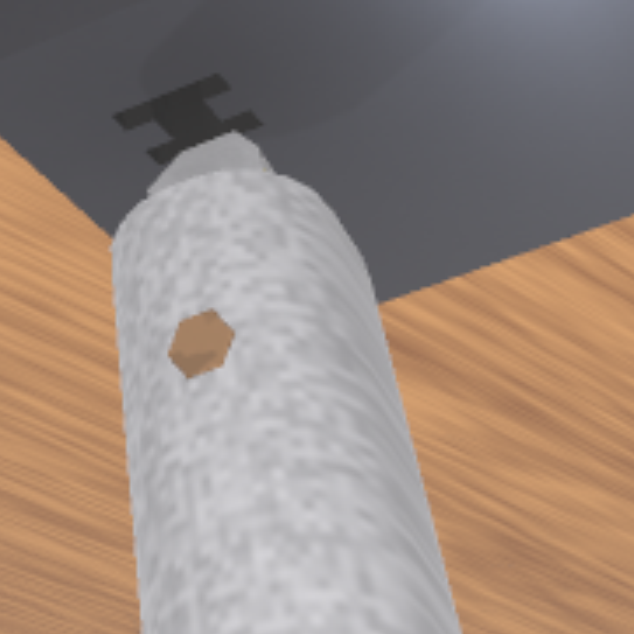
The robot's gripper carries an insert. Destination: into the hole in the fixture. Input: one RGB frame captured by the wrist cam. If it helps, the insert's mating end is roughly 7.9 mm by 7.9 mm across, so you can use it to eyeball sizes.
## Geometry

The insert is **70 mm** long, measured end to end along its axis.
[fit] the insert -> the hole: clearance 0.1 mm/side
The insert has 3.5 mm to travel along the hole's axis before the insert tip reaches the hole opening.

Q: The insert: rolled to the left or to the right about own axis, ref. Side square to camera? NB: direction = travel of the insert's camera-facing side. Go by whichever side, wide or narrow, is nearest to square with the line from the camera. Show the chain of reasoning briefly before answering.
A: Across its tip, its midline runs from [195, 171] to [247, 150]
Square to the camera, that would run from [192, 164] to [250, 157]
So it's rolled about 19° to the left
Answer: left

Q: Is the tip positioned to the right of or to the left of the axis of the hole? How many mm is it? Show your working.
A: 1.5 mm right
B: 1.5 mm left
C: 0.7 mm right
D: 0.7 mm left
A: Tip at [221, 160], hole at [188, 120]
Gap along the axis ≈ 3.5 mm
Pushed straight in, it lands at [209, 112]
Its miss has a component of 22.2 px to the right
Scale that way ≈ 14.49 px/mm
Offset = 22.2 / 14.49 = 1.5 mm
Answer: A

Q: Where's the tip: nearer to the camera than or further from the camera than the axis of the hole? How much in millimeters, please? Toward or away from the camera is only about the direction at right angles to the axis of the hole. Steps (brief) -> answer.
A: Tip at [221, 160], hole at [188, 120]
Gap along the axis ≈ 3.5 mm
Pushed straight in, it lands at [209, 112]
Its miss has a component of 2.9 px nearer to the camera
Scale that way ≈ 7.71 px/mm
Offset = 2.9 / 7.71 = 0.4 mm
Answer: nearer, 0.4 mm

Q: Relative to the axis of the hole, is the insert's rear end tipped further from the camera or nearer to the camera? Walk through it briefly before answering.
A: If it were straight, the insert would be seen about 62° from end-on
It's seen about 47° from end-on
Its rear end leans 62 - 47 = 15° nearer to the camera, so its tip points further from the camera
Answer: nearer

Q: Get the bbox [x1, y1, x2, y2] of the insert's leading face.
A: [181, 130, 260, 190]

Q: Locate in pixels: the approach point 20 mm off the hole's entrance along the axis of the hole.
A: [263, 433]

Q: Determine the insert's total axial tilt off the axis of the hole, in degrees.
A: 16°
